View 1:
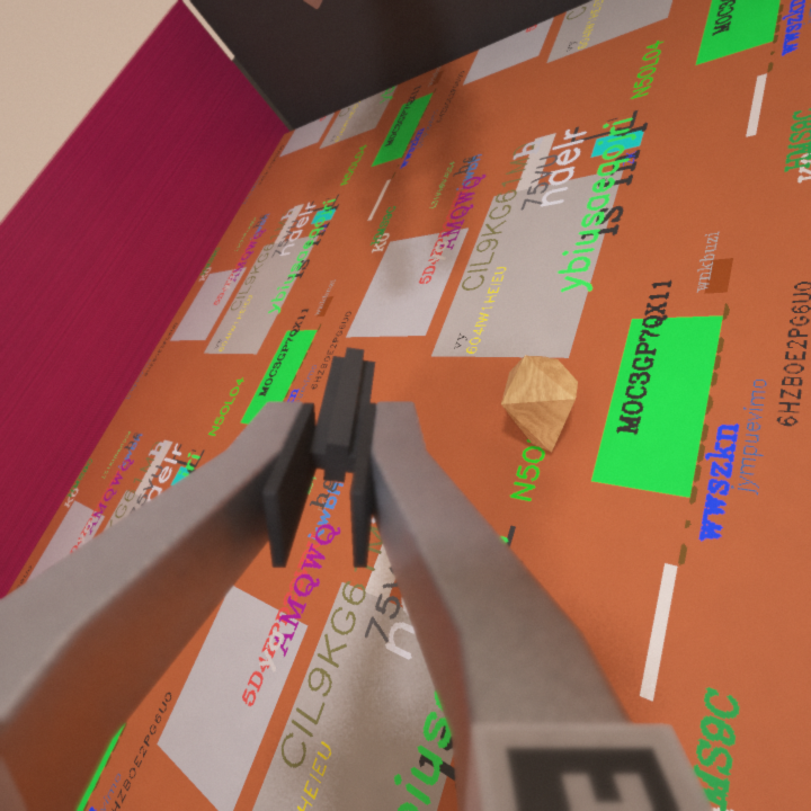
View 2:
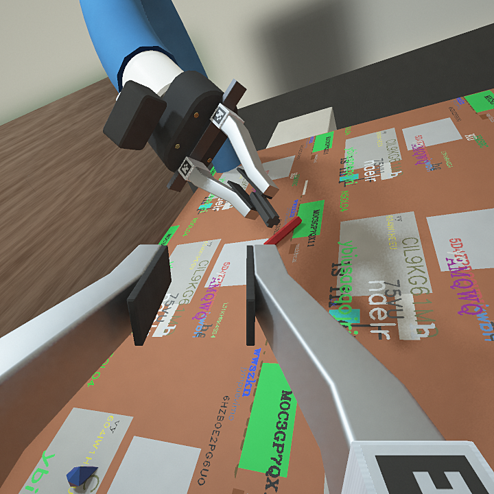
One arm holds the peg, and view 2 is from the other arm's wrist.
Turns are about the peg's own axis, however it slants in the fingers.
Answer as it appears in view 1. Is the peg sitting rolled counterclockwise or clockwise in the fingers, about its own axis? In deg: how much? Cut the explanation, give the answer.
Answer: clockwise, 9 degrees

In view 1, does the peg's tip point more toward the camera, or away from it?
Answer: away

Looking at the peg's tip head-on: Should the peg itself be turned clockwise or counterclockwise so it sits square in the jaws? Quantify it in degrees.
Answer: clockwise, 9 degrees
